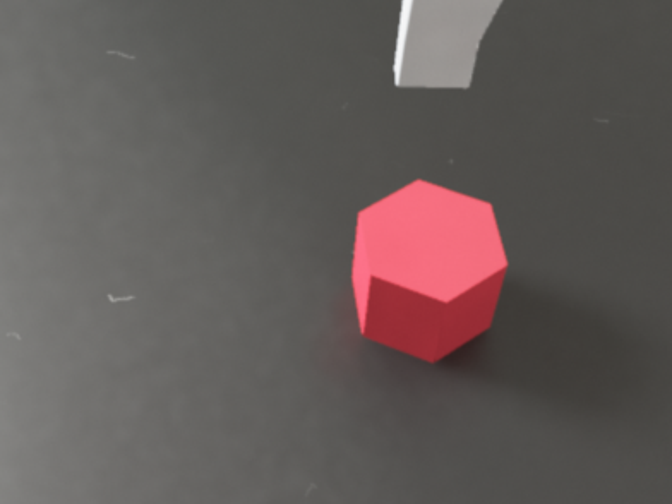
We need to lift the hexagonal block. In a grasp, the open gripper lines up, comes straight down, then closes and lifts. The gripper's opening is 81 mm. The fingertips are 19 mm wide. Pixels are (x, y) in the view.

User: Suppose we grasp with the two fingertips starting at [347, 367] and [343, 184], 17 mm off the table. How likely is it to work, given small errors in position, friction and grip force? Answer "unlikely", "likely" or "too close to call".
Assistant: too close to call
